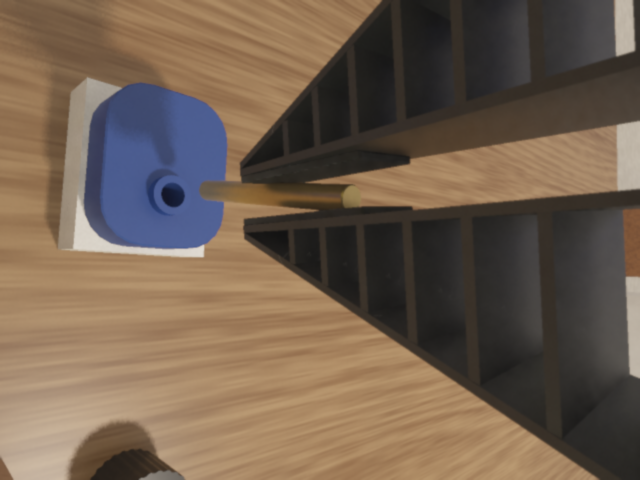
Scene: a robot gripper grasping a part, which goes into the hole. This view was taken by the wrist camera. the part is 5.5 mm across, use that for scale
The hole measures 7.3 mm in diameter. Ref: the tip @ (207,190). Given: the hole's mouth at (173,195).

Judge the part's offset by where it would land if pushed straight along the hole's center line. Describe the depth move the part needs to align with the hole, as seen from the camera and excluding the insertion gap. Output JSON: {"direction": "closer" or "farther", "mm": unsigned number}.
{"direction": "closer", "mm": 3.2}
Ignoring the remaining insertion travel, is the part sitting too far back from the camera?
Yes.
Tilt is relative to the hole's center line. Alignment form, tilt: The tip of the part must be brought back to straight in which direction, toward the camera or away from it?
The tip must be brought back 2° toward the camera.
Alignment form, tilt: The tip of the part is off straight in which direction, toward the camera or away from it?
The tip is off straight by 2° away from the camera.
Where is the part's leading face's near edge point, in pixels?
(198,192)
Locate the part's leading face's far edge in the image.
(216,188)
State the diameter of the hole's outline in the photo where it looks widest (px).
25
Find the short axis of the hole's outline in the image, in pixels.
23
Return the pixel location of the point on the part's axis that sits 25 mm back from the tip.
(260,193)
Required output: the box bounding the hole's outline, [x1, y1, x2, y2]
[161, 182, 184, 207]
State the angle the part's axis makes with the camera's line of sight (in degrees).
29
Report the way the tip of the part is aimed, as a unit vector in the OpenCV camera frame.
[-0.68, -0.11, 0.73]
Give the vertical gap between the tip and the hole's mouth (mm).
14.4
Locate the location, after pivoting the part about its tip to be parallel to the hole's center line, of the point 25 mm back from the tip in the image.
(261,179)
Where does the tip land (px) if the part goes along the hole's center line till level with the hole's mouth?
(183,195)
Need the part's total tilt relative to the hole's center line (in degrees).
8
